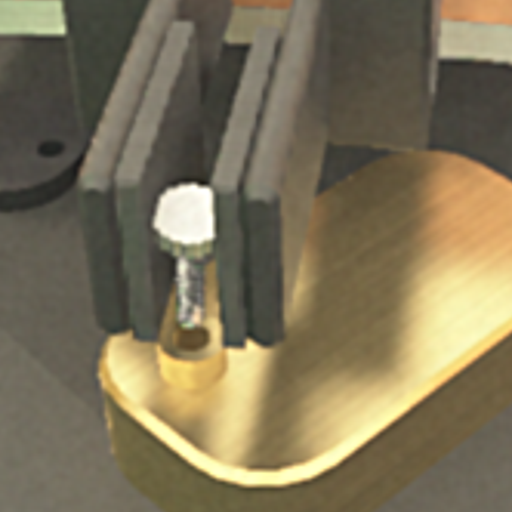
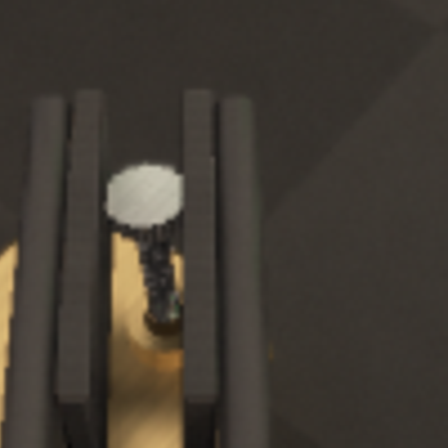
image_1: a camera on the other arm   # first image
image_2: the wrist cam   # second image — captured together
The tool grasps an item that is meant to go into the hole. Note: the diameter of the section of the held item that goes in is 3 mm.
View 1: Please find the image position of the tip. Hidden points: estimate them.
(190, 315)
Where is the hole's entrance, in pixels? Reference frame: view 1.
(191, 337)
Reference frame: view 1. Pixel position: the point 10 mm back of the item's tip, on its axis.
(190, 255)
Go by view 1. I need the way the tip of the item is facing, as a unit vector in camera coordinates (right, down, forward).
[-0.03, 0.48, 0.88]
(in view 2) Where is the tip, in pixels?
(165, 311)
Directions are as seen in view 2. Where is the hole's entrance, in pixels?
(165, 318)
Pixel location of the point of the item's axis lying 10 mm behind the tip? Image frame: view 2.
(153, 243)
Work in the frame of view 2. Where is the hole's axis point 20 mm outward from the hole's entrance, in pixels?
(162, 210)
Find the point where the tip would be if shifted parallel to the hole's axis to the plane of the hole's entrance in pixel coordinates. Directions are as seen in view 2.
(165, 323)
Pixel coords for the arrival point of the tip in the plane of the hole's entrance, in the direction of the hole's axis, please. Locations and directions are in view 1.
(192, 334)
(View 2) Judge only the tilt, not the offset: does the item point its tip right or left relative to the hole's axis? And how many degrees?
5 degrees right
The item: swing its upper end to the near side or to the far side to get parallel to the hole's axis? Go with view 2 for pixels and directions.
Near side
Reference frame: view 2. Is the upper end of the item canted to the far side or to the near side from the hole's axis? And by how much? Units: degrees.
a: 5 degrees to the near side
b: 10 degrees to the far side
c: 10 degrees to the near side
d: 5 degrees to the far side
b
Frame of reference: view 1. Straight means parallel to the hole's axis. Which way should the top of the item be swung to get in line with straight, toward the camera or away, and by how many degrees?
Away from the camera, 11°
